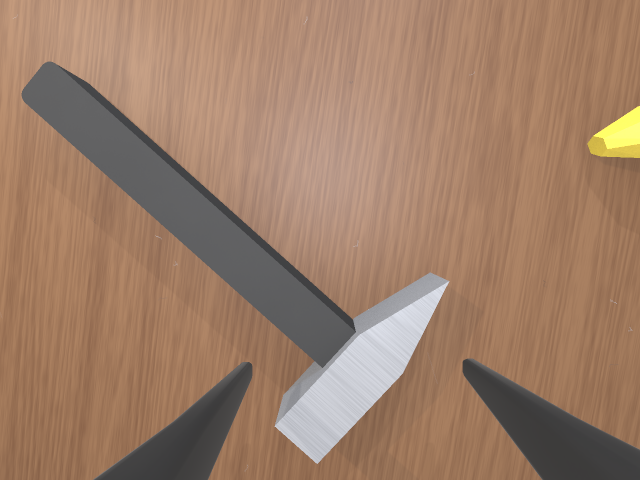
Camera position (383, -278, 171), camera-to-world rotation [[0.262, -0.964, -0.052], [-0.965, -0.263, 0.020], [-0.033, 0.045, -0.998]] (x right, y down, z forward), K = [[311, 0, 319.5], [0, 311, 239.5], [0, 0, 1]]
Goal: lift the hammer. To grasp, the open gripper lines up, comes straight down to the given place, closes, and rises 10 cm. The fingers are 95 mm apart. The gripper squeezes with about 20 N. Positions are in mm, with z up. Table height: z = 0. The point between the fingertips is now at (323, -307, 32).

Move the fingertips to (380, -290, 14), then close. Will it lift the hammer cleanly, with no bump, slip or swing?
No.
